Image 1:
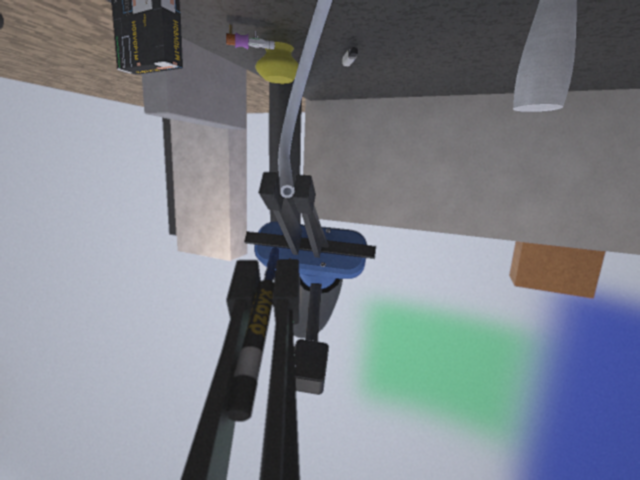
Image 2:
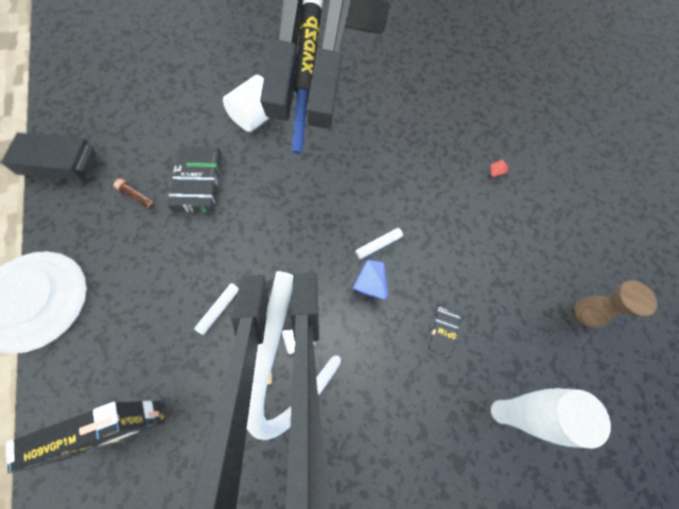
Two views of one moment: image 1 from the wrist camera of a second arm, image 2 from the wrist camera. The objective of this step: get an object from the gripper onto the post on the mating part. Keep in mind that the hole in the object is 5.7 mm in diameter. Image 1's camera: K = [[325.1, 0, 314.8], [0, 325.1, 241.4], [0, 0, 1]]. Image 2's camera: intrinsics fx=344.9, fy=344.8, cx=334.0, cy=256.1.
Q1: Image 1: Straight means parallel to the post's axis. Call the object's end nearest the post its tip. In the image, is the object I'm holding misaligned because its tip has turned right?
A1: Yes
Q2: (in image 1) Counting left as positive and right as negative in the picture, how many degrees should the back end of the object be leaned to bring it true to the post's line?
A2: -9°
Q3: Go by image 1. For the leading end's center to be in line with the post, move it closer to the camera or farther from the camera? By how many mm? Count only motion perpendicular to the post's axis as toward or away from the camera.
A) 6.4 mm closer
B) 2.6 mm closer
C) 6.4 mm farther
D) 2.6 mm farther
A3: C
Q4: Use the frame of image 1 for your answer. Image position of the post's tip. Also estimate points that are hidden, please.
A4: [275, 250]
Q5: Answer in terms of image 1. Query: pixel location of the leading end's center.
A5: [287, 191]
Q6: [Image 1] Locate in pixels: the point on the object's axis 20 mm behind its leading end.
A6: [285, 178]
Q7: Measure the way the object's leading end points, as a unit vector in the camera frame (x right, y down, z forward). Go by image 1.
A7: [0.12, 0.58, -0.80]
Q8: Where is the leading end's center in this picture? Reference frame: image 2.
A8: [286, 274]
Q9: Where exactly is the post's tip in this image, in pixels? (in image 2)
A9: [296, 152]
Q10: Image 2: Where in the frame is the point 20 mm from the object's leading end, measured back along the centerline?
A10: [275, 316]
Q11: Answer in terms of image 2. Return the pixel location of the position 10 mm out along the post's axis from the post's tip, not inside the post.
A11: [294, 175]
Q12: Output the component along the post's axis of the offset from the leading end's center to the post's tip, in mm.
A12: 53.4
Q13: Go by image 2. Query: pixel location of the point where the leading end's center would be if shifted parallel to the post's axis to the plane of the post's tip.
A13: [299, 156]
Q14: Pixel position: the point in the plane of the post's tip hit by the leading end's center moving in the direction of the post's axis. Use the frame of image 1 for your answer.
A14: [275, 240]
